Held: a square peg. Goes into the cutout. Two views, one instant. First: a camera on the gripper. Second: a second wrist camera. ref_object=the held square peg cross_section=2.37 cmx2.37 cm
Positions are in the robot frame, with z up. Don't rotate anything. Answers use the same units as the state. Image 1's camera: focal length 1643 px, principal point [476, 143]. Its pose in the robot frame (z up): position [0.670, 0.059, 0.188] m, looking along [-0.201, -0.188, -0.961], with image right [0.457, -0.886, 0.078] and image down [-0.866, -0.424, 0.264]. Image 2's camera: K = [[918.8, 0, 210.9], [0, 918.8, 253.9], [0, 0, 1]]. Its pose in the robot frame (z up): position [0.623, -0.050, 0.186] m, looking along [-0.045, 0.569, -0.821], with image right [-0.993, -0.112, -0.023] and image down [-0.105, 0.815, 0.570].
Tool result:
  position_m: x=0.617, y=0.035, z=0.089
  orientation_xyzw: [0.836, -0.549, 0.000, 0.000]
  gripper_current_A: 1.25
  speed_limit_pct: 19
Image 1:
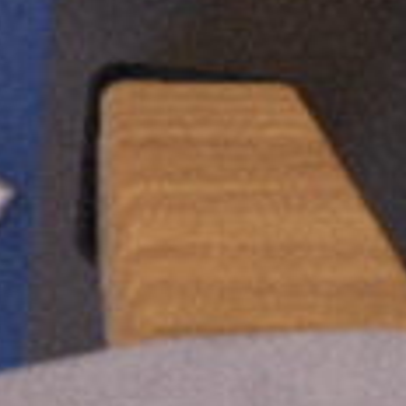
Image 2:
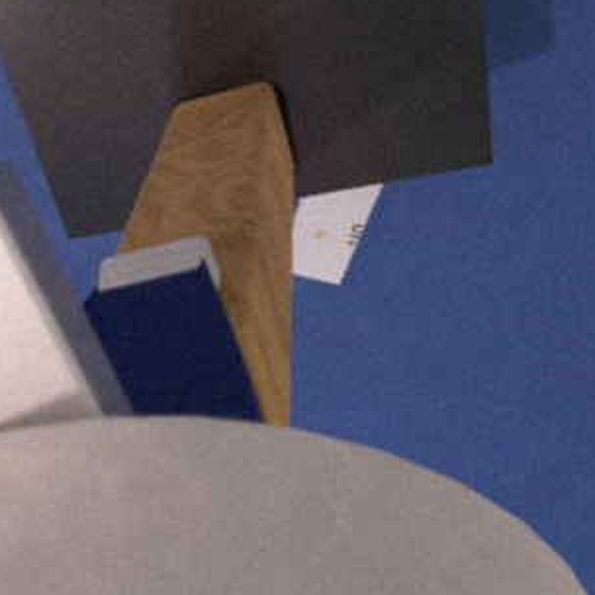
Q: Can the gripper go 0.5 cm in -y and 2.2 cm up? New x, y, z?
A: x=0.617, y=0.030, z=0.111
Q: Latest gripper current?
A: 1.25 A
